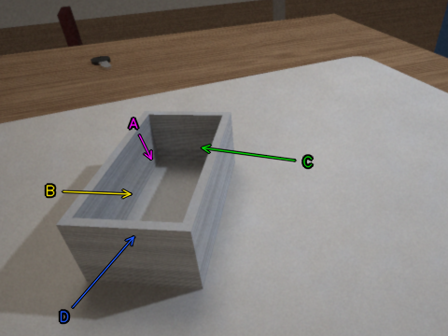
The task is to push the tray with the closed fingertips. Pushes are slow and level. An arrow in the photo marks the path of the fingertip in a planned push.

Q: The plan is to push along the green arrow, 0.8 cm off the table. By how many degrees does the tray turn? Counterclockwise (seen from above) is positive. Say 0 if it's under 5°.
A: 27
